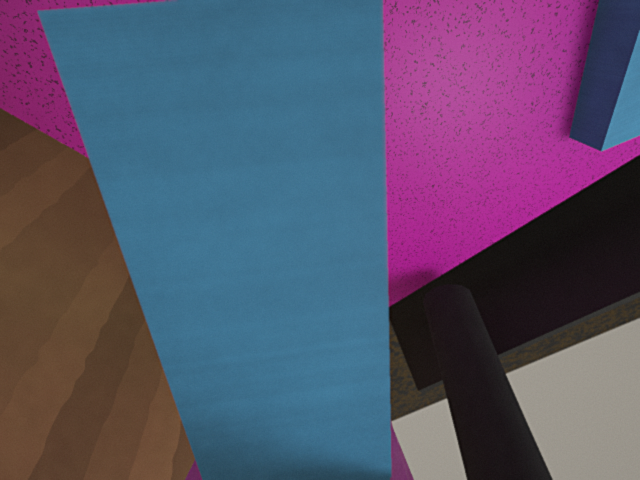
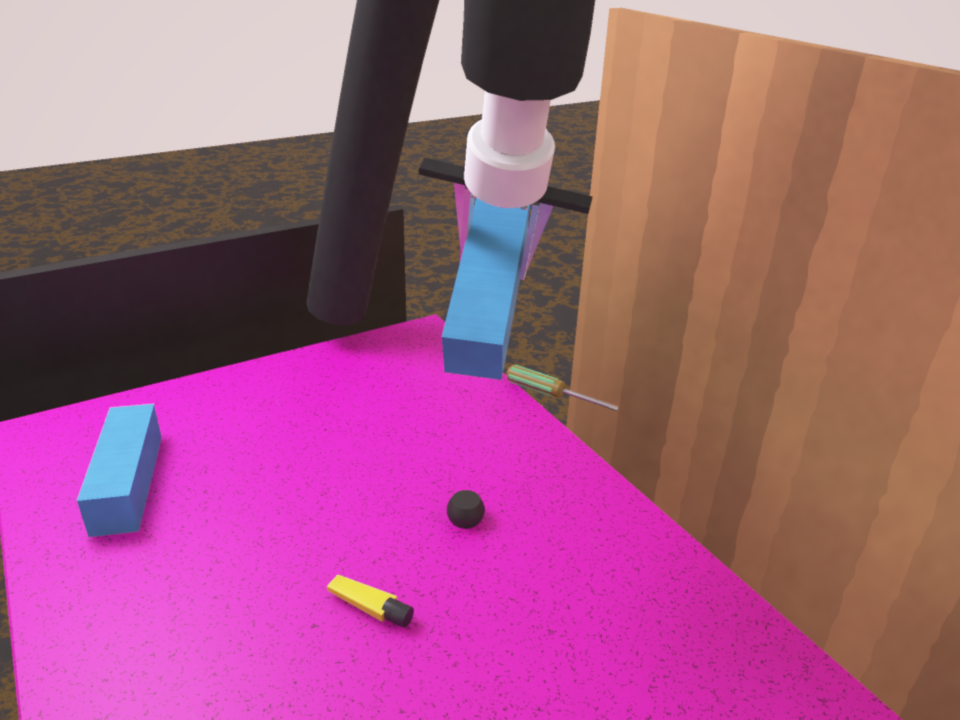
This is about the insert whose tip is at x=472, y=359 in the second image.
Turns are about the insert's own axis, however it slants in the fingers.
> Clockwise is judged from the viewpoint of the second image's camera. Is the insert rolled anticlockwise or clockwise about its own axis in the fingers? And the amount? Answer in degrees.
4.8° anticlockwise

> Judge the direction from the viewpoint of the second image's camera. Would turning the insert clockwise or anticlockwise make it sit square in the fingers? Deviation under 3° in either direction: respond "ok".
Clockwise

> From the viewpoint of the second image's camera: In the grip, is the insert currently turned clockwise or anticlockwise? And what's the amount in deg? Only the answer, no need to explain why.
4.8° anticlockwise

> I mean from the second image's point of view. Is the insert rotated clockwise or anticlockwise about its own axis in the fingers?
Anticlockwise
